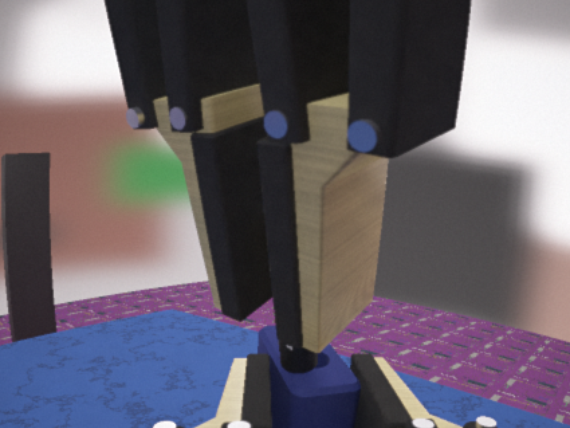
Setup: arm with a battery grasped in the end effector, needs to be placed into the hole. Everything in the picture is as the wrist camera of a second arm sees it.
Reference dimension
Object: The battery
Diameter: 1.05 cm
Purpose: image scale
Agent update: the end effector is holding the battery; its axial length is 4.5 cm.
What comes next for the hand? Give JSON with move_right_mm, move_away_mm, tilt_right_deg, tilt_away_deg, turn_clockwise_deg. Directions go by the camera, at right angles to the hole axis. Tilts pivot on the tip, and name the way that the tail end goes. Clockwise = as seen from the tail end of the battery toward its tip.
{"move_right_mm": 3.3, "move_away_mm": 4.8, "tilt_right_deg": 6, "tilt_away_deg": 14, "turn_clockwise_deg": 0}
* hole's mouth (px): x=311, y=358
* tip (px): x=299, y=361
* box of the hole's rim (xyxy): [292, 349, 330, 368]
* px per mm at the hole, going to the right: 3.5
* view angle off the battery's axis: 47°
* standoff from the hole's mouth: 1.3 mm
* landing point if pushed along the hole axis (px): x=298, y=365
